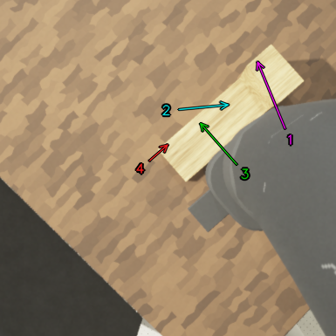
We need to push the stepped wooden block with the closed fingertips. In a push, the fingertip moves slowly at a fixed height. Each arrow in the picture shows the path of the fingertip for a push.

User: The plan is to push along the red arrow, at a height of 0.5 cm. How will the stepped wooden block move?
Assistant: It slides along with almost no turn.
